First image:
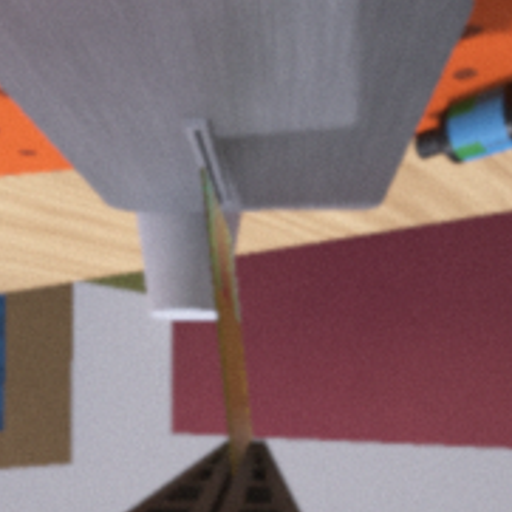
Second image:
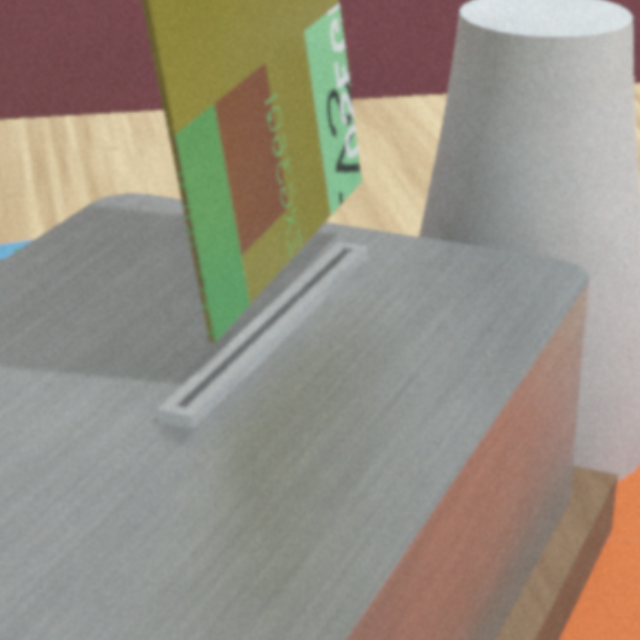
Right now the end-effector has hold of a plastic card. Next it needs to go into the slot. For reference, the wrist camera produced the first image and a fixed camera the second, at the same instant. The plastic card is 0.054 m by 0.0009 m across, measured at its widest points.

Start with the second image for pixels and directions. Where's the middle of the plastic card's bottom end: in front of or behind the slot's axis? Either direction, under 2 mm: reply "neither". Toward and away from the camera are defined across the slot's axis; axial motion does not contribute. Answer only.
Behind

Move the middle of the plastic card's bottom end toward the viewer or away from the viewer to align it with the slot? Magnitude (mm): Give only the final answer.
8.5 mm toward

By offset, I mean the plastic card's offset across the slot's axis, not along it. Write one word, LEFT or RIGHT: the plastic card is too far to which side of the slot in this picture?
RIGHT

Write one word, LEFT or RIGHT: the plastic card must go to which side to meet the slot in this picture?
LEFT

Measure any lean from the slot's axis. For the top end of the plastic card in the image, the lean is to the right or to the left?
left

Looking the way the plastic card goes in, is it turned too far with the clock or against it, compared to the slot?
Against it

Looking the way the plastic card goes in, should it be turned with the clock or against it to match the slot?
With it
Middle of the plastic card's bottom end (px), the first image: (218, 206)
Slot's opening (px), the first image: (211, 173)
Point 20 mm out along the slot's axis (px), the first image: (210, 252)
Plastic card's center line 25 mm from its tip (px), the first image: (227, 298)
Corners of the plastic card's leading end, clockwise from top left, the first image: (201, 168), (205, 168), (230, 235), (227, 235)
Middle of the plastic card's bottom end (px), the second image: (293, 255)
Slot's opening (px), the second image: (273, 319)
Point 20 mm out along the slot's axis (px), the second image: (269, 179)
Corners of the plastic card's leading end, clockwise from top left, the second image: (354, 186), (359, 186), (220, 338), (213, 338)
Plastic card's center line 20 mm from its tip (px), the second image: (271, 116)
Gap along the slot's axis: 5.8 mm
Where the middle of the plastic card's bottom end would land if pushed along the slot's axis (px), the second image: (294, 293)
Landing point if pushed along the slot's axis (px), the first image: (218, 185)
